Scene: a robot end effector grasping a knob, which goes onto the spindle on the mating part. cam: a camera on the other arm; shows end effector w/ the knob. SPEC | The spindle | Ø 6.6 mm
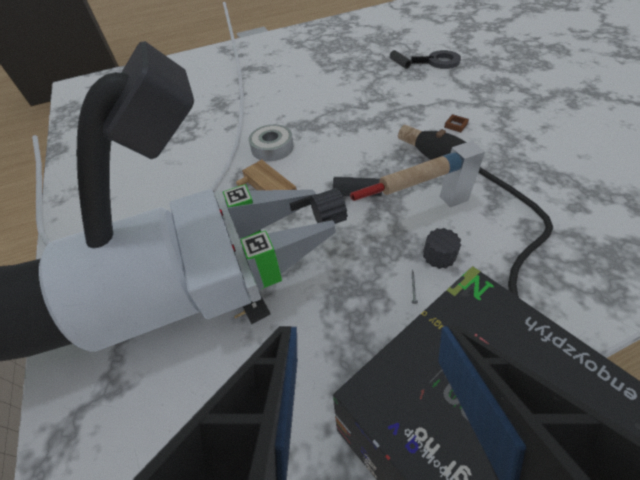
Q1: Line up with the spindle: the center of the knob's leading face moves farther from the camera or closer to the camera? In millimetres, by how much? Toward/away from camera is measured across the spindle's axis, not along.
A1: Can't tell exactly from this view: somewhere between 2.0 mm closer and 8.0 mm farther. A closer look or another angle would help.
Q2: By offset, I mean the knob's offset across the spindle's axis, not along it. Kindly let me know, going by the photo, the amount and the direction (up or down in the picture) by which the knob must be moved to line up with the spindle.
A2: Up, 2.2 mm
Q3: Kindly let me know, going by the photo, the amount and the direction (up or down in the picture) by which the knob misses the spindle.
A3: Down, 2.2 mm
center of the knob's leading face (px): (340, 204)
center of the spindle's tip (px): (351, 197)
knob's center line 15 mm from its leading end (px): (321, 210)
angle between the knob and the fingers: 1 degree
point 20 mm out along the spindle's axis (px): (325, 206)
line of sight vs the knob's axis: 74 degrees
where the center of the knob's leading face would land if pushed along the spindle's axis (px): (352, 200)
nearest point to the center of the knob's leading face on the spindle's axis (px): (339, 201)
